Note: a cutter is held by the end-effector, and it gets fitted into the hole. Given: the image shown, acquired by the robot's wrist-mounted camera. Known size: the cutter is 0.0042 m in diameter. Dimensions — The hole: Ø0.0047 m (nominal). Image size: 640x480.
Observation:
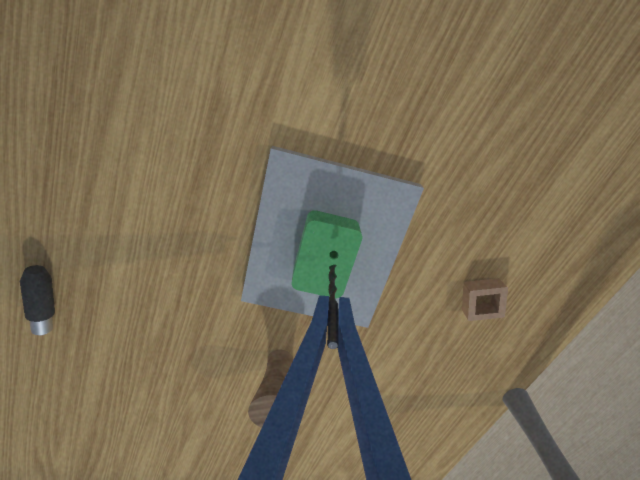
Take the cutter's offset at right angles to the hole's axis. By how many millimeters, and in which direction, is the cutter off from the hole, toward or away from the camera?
2 mm away from the camera
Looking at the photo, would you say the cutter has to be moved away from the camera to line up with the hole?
No
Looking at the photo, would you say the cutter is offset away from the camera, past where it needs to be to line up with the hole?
Yes
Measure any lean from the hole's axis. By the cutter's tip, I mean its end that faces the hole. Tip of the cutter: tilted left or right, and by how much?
Right by 2°
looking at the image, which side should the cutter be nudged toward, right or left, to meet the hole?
right
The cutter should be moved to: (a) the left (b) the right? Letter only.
b
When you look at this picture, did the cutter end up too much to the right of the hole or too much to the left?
left
